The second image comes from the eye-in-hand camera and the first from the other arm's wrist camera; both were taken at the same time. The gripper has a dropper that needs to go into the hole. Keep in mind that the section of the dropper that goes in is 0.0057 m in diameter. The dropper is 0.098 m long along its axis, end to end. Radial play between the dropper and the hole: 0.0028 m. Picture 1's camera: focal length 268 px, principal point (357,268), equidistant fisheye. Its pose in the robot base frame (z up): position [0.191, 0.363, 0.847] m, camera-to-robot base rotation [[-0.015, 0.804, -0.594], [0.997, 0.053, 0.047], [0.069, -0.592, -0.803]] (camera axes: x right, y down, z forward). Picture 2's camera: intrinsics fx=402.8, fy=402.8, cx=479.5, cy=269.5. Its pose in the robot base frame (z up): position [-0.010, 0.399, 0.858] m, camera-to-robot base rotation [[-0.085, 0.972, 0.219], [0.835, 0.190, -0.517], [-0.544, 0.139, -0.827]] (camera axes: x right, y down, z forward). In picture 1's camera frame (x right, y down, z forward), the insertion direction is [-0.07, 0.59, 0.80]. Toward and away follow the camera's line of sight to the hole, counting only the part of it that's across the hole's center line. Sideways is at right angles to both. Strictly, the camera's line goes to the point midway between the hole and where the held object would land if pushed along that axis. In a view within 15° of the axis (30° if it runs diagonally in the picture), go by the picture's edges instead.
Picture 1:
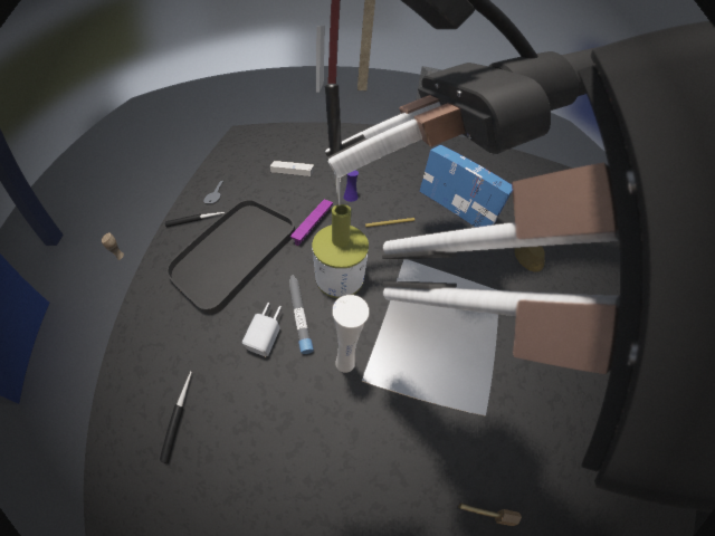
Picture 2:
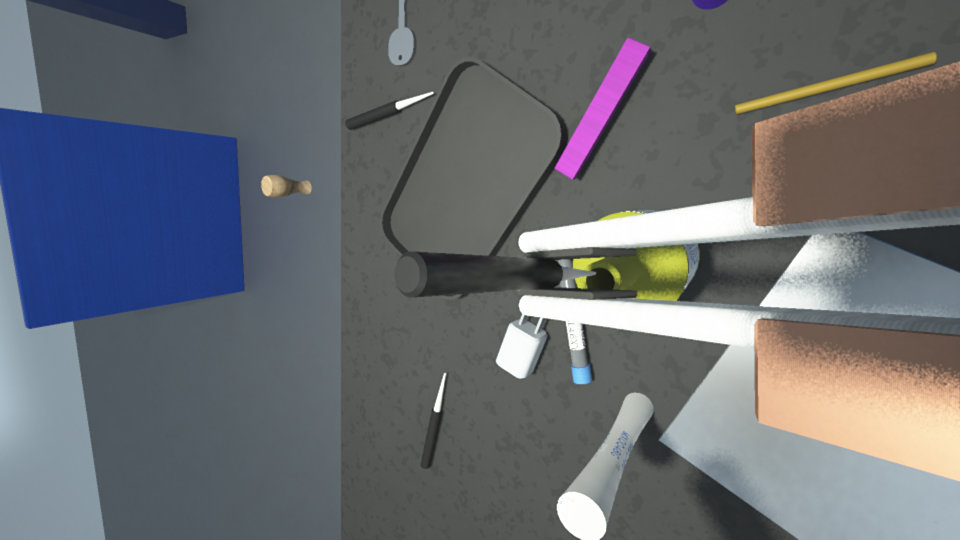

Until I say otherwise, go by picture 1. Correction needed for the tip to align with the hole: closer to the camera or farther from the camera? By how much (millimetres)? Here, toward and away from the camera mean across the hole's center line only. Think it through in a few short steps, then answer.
Picture 1: tip at (339,205), hole at (341,210)
Picture 2: tip at (594,273), hole at (600,281)
Let g be the gap along the axis, d the offset away from picture 1's camera, and s the offset to the right in picture 1
s ≈ -1.8 mm
In picture 1 it looks 4.1 mm out along the axis: 0.75 g + 0.66 d = 4.1
In picture 2 it looks 0.2 mm out along the axis: 0.33 g - 0.58 d - 0.74 s = 0.2
Solving: g = 2.5 mm, d = 3.4 mm
Final answer: Closer, 3.4 mm
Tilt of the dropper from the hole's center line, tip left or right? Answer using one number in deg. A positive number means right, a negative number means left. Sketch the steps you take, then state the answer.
Tip at (339,205)
50 mm back along its center line: (335,148)
If it were straight, that would be at (341,151)
The difference has a component of 6.1 px left
At about 1.41 px/mm, that's 6.1 / 1.41 = 4.3 mm
Its rear end leans asin(4.3 / 50) = 5° that way, so its tip points right
Final answer: 5
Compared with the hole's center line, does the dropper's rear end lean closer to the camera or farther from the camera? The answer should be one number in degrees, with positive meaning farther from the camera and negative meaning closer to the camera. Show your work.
If it were straight, the dropper would be seen about 50° from end-on
It's seen about 57° from end-on
Its rear end leans 57 - 50 = 7° farther from the camera, so its tip points closer to the camera
Final answer: 7
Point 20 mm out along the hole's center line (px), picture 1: (342,190)
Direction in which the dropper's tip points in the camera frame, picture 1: [0.02, 0.69, 0.72]
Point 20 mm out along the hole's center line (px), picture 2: (583,291)
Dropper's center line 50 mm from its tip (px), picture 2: (529,273)
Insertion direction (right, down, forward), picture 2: [0.54, -0.14, 0.83]
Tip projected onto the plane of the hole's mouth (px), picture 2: (596,272)
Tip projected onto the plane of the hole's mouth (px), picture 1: (339,207)
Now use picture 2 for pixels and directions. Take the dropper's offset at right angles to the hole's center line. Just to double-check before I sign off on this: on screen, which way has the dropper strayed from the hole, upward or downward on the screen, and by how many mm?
Upward, 3.9 mm
